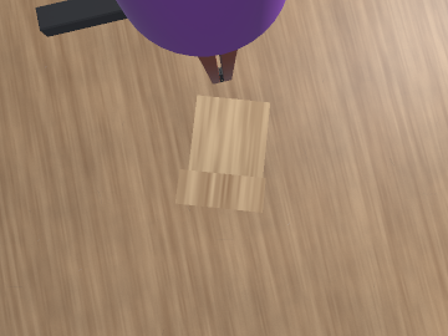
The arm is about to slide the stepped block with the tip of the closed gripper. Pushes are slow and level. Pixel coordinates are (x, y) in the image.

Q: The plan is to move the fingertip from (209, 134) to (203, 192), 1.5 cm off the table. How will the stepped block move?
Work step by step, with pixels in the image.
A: In the image, it goes mostly down.
The center of mass is at (225, 170).
The push's line passes left of the center of mass.
Pushing down, left of the center of mass, turns it counterclockwise.
Answer: It slides, and turns counterclockwise by about 25° (seen from above).
